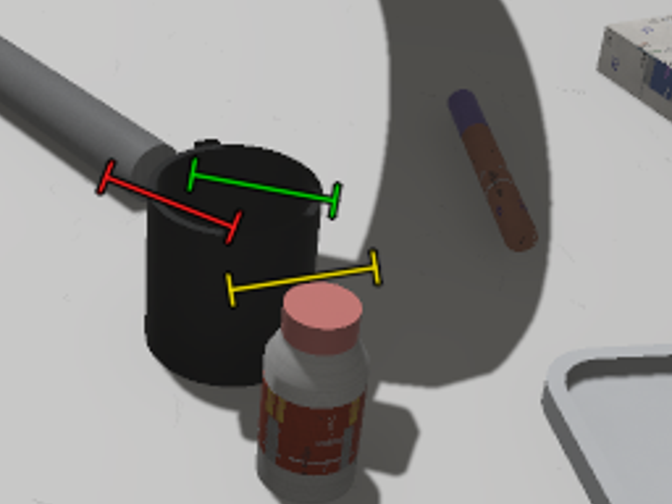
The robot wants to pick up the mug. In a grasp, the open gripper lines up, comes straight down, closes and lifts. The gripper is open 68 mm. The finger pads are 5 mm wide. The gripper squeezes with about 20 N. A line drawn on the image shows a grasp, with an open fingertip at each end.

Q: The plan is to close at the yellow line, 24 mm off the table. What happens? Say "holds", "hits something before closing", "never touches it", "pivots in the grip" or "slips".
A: holds
